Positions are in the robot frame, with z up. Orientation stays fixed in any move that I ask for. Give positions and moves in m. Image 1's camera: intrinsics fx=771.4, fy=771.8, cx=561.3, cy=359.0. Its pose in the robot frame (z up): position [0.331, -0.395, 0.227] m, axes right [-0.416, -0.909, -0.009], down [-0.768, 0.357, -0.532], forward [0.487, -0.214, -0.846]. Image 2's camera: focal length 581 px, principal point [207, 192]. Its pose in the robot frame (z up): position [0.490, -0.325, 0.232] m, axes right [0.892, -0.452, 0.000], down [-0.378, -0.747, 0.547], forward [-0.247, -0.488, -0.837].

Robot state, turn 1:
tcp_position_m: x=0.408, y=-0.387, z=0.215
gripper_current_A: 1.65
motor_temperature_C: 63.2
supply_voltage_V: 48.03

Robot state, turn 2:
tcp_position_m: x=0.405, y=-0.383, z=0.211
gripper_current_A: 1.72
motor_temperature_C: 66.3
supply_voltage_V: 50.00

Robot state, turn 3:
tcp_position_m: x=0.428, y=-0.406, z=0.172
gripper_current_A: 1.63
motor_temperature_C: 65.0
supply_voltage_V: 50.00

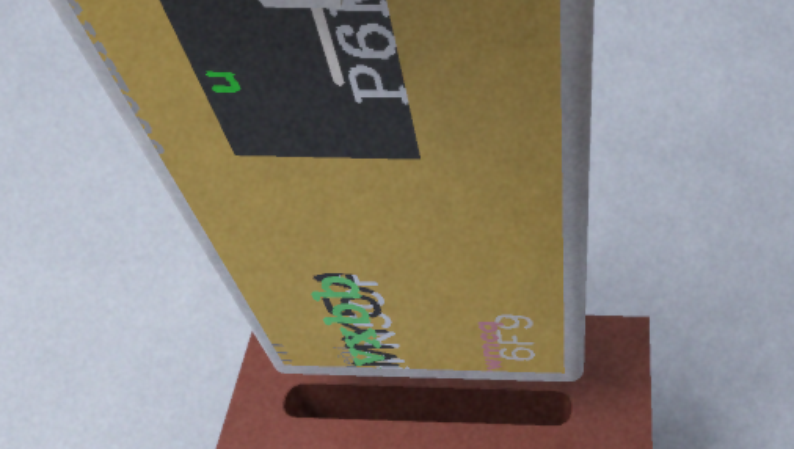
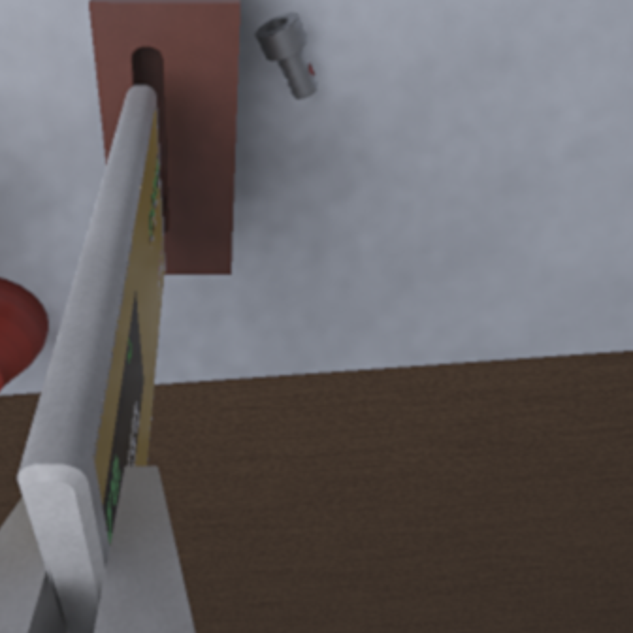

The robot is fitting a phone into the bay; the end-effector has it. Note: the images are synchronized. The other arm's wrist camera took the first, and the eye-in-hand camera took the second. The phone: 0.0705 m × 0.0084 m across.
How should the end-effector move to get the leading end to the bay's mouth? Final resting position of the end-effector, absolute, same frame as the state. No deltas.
x=0.430, y=-0.403, z=0.153
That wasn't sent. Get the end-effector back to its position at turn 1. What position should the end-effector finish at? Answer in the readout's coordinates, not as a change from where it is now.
x=0.408, y=-0.387, z=0.215
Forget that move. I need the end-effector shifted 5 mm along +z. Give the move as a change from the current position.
x=0.000, y=0.000, z=0.005
